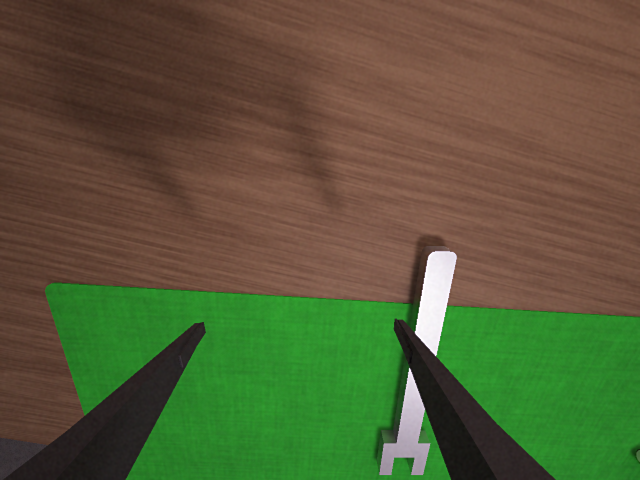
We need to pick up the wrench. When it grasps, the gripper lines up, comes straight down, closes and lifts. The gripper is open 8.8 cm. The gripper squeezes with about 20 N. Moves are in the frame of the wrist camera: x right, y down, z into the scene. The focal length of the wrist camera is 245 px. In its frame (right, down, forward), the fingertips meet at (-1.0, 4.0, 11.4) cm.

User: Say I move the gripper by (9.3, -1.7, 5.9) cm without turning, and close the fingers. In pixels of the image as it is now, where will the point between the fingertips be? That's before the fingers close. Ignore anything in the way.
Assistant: (437, 272)

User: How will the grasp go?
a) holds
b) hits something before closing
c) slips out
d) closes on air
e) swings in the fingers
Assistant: e
